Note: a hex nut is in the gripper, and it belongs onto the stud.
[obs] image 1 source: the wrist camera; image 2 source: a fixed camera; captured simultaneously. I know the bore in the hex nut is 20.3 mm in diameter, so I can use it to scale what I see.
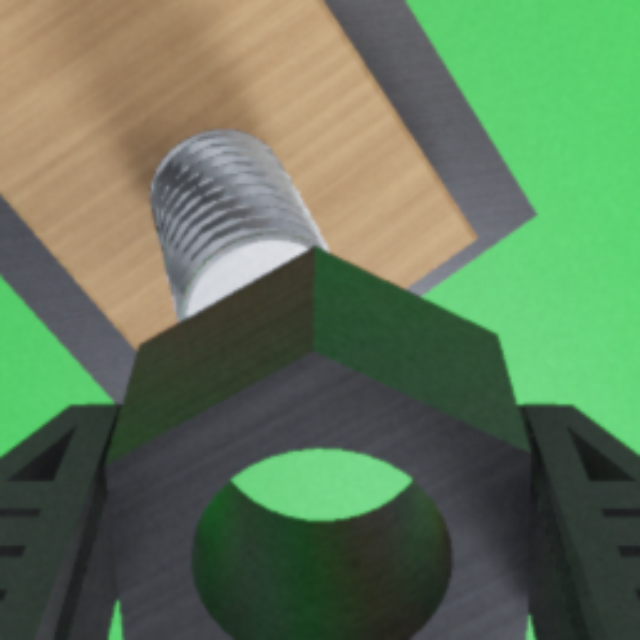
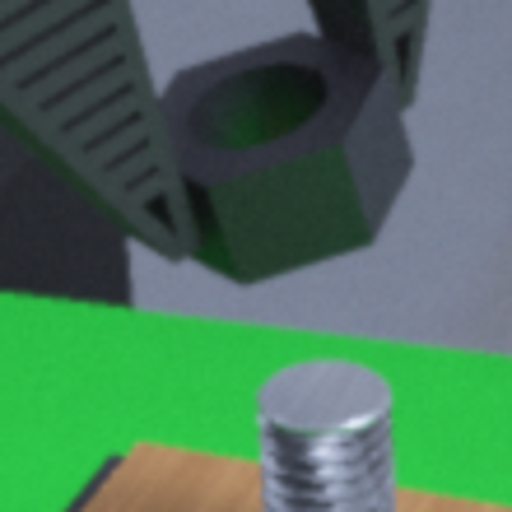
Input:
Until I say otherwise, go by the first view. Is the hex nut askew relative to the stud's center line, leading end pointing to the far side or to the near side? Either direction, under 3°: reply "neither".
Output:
far side
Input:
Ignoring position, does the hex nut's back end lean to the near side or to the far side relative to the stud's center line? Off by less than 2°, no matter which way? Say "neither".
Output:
near side
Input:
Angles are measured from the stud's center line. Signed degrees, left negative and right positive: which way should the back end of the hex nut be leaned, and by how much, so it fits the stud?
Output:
+13°
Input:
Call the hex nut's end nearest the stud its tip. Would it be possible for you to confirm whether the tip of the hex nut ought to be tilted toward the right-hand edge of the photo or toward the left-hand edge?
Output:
It ought to be tilted toward the left-hand edge.
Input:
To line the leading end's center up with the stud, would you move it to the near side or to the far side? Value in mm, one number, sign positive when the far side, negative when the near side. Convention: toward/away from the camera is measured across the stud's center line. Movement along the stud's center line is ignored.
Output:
5.1
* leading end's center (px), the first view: [321, 426]
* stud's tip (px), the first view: [264, 311]
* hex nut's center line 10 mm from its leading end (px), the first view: [321, 500]
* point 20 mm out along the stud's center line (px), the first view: [306, 417]
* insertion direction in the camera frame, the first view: [-0.25, -0.30, 0.92]
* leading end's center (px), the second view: [289, 205]
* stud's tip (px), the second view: [323, 392]
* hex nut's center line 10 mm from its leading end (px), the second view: [270, 147]
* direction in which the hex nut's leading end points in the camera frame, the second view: [0.26, 0.80, 0.54]
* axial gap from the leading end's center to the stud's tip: 28.4 mm
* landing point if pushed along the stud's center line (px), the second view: [298, 380]
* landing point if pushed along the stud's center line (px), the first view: [259, 272]
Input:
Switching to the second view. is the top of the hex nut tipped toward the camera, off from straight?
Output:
yes
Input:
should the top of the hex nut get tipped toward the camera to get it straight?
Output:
no
